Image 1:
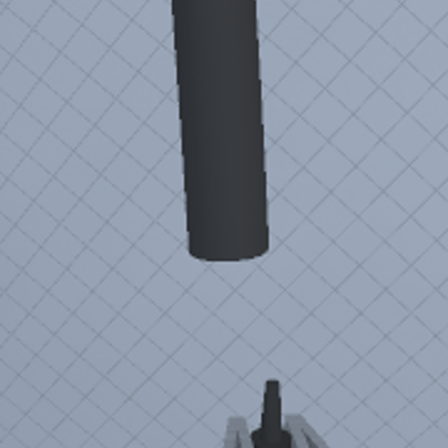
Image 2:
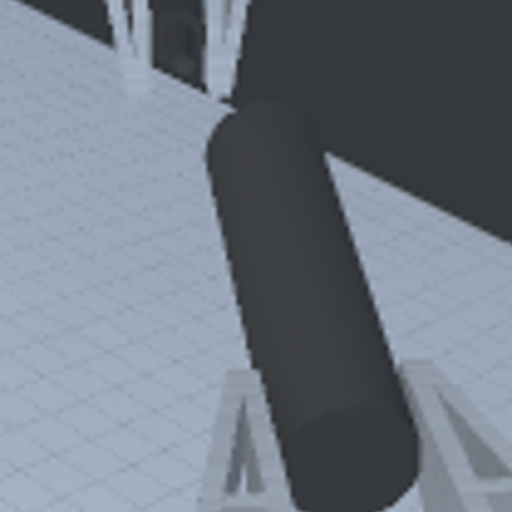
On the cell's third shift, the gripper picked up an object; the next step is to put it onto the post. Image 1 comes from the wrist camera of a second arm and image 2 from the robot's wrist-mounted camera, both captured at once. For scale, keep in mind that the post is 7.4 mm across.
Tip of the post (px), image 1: (272, 382)
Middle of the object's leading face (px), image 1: (228, 252)
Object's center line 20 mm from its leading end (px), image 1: (221, 115)
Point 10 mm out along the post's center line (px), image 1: (274, 323)
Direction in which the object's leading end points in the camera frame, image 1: [0.08, 0.96, 0.28]
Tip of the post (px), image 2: (183, 65)
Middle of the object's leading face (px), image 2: (262, 151)
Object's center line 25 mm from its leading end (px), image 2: (300, 287)
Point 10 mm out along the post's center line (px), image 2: (189, 96)
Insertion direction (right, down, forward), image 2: [-0.03, -0.34, 0.94]
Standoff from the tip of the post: 20.8 mm
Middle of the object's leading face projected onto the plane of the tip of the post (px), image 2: (243, 82)
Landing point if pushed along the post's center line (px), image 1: (228, 377)
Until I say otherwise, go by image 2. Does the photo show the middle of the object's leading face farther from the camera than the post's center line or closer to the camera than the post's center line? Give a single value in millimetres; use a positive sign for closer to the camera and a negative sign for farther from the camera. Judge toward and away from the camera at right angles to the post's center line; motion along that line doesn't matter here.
-3.5
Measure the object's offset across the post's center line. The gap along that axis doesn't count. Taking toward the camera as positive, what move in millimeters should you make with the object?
3.5 mm
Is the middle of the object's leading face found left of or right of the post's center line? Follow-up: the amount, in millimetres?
6.0 mm right
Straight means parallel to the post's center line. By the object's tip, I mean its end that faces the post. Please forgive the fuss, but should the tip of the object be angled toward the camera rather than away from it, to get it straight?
No
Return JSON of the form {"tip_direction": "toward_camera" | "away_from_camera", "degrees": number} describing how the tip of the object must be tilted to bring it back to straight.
{"tip_direction": "away_from_camera", "degrees": 8.0}
